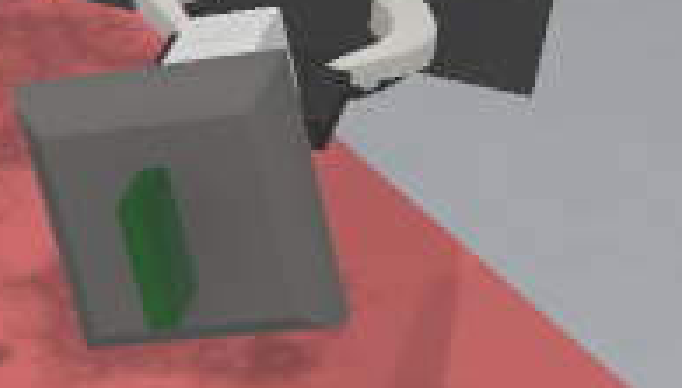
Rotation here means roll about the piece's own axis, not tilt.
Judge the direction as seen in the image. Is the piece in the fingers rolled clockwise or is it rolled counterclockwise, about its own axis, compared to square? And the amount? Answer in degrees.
counterclockwise, 21°
